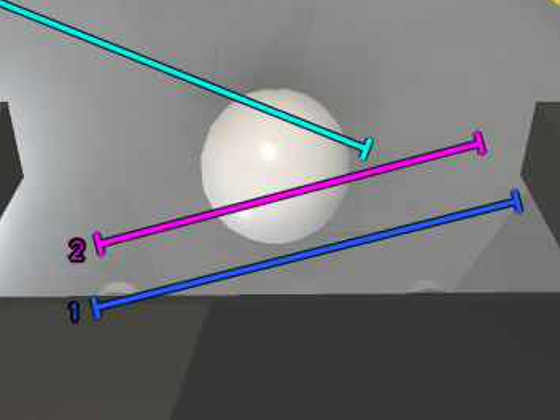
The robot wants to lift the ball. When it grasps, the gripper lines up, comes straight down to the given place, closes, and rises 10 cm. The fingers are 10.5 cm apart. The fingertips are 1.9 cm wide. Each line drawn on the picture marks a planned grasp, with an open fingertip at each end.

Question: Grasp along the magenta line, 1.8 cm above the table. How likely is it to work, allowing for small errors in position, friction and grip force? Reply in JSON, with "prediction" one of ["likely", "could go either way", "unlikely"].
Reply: {"prediction": "likely"}
